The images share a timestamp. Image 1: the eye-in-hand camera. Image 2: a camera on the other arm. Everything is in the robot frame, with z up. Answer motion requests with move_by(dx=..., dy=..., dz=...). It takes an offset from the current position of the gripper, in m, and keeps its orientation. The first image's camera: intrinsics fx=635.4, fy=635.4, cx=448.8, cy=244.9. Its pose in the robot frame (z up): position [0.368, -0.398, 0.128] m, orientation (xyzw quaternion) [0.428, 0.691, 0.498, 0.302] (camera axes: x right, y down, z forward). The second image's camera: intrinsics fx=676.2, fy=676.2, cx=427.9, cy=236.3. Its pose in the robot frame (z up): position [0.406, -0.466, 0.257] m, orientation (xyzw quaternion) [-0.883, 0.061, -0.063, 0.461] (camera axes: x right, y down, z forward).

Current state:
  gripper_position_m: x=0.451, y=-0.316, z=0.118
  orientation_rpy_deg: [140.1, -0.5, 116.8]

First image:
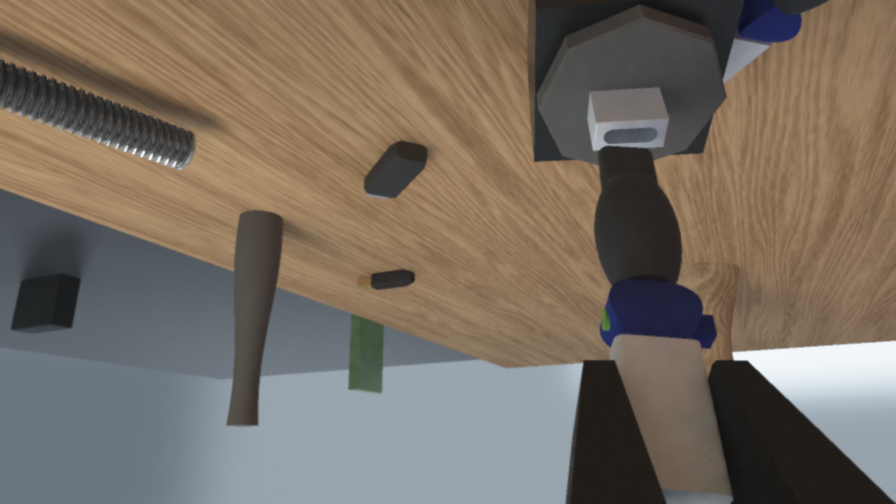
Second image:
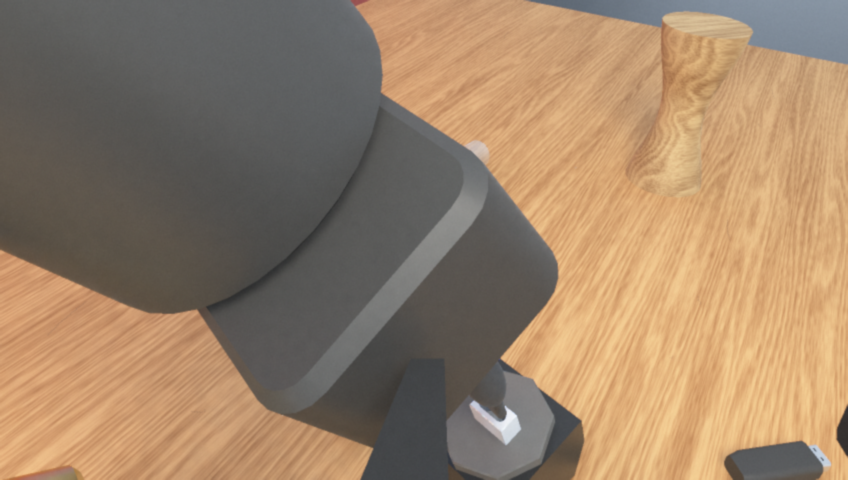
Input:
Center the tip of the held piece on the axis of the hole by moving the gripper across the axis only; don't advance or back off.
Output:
move_by(dx=-0.001, dy=0.002, dz=0.000)
